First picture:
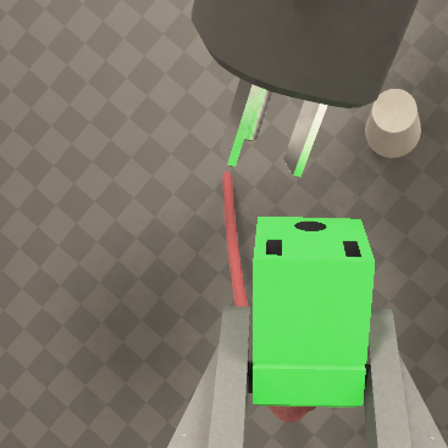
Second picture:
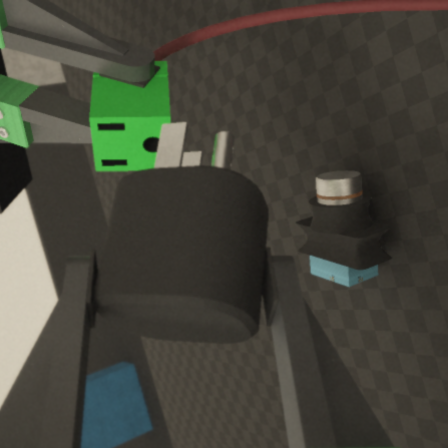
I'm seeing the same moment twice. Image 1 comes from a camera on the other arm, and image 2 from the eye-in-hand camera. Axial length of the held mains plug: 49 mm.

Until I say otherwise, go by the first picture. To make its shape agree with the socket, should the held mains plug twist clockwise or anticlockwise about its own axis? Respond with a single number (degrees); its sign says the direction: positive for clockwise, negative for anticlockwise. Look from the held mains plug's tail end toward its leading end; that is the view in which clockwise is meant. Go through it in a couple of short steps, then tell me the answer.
Across its leading end, its midline runs from (216, 144) to (286, 156)
Matched to the socket, that would run from (215, 138) to (288, 162)
So it's rolled about 19° anticlockwise
Answer: 19

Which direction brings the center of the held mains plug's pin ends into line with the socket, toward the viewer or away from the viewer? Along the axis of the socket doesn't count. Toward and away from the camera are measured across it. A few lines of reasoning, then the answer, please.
The first picture: leading end at (252, 150), socket at (311, 237)
The second picture: leading end at (202, 137), socket at (131, 145)
Let g be the gap along the axis, d the offset away from the first picture's camera, and s the offset to the right in the first picture
s ≈ -10.9 mm
In the first picture it looks 15.7 mm out along the axis: 0.94 g + 0.34 d + 0.02 s = 15.7
In the second picture it looks 17.8 mm across the axis (right is positive): 1.0 d + 0.05 s = 17.8
Solving: g = 10.3 mm, d = 18.3 mm
Answer: toward

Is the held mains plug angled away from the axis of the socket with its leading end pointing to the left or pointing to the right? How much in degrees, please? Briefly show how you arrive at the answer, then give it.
Leading end at (252, 150)
20 mm back along its center line: (286, 47)
If it were straight, that would be at (253, 37)
The difference has a component of 33.8 px to the right
At about 5.78 px/mm, that's 33.8 / 5.78 = 5.8 mm
Its tail end leans asin(5.8 / 20) = 17° that way, so its leading end points to the left
Answer: 17° left

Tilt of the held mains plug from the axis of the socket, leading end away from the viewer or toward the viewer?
away

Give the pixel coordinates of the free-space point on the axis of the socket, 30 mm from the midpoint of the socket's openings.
(319, 50)

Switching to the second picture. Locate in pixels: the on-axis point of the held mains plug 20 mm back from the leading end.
(192, 207)

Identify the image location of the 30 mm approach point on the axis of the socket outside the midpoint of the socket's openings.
(130, 225)

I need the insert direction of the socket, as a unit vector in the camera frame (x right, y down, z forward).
[-0.05, -0.76, 0.65]

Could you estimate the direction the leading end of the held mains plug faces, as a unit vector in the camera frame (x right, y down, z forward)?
[0.14, -0.91, 0.40]

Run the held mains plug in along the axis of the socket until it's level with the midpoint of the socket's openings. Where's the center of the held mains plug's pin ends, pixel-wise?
(199, 112)

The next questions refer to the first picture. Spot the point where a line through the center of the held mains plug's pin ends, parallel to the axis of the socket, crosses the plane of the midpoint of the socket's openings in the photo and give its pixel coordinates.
(252, 203)

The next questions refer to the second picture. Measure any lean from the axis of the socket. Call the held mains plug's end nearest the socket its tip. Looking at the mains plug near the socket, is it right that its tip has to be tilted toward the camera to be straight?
No

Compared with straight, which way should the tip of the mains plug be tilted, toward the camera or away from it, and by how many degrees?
Away from the camera, 17°
